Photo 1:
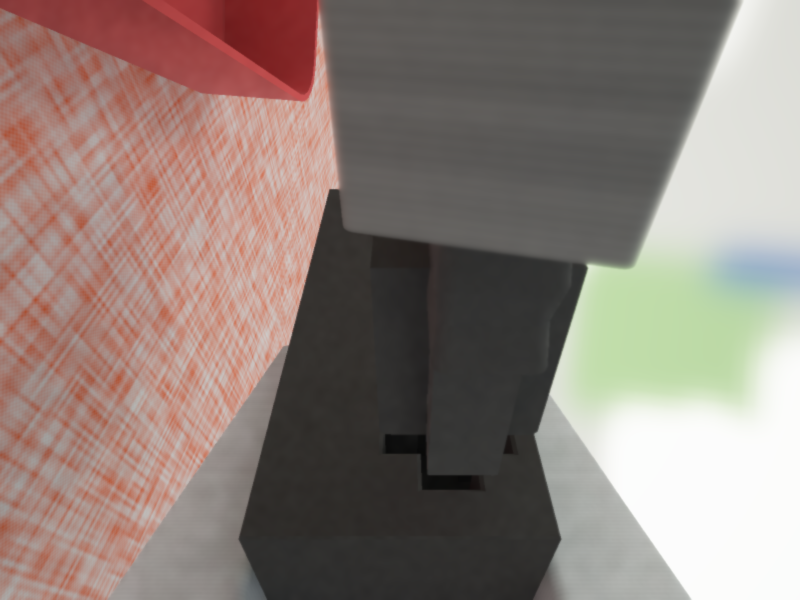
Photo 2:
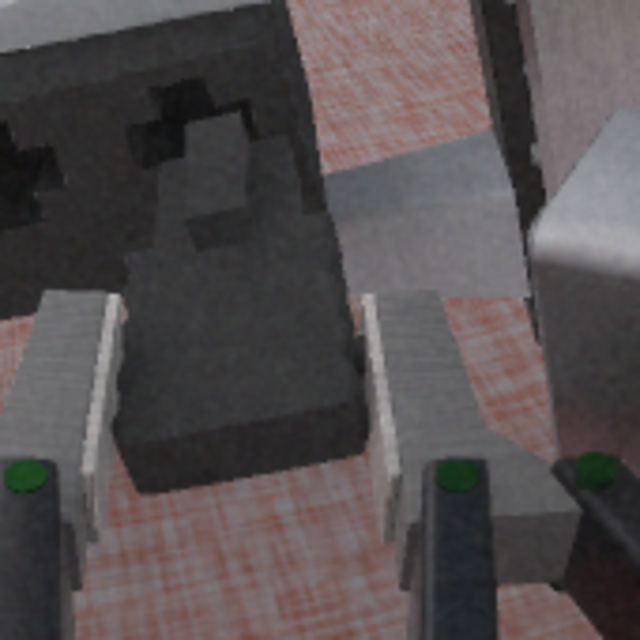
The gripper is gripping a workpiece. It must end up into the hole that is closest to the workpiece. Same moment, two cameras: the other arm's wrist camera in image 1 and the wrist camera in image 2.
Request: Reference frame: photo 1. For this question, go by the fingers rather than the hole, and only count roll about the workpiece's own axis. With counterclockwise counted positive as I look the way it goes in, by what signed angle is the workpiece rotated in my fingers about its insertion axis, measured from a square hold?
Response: 14°
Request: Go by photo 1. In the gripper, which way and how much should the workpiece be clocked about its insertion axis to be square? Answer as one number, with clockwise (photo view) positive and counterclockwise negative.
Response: 14°
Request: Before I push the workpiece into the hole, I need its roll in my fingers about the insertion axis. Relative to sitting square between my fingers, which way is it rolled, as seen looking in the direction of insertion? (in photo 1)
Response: Counterclockwise
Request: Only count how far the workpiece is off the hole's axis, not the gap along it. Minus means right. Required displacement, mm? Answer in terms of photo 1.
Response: 1.1 mm
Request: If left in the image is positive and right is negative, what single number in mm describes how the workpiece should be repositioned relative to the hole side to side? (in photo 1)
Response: +1.1 mm
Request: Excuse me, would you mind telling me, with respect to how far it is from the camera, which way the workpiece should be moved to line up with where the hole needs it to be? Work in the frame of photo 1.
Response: Farther from the camera
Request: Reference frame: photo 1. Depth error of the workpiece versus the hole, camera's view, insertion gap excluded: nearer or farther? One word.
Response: nearer
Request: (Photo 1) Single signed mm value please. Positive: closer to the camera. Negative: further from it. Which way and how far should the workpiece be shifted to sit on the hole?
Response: -6.3
